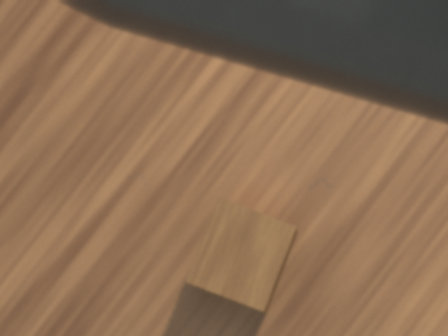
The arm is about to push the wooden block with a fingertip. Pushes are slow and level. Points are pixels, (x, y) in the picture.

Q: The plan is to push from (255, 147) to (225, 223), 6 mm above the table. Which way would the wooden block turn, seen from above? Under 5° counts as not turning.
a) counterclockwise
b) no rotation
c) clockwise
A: a

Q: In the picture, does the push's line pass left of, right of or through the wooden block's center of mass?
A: Left of it

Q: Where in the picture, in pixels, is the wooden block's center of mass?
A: (242, 256)

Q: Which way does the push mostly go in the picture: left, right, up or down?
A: down
